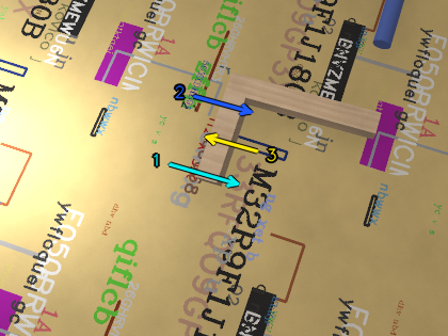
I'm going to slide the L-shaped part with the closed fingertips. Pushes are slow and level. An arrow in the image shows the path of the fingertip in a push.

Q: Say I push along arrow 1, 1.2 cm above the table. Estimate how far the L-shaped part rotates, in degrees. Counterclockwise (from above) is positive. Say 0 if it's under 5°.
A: 28
